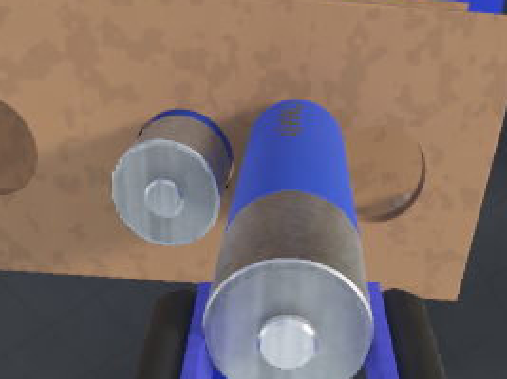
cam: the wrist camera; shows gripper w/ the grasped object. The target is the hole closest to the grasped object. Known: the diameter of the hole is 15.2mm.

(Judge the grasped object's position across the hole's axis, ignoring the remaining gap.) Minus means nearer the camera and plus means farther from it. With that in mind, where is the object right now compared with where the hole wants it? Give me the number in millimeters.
-7.7 mm

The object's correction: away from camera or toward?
Away from the camera.

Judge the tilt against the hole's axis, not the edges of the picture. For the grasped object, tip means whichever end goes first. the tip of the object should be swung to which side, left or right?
left

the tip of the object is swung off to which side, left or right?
right

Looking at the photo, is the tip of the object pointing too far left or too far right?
It's pointing too far right.

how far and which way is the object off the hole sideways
10.9 mm left

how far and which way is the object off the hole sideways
10.9 mm left

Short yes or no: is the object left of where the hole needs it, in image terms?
Yes

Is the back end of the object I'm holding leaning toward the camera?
No.

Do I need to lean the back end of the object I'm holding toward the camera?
Yes.

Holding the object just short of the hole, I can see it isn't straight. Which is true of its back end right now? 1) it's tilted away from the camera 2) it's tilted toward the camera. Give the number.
1
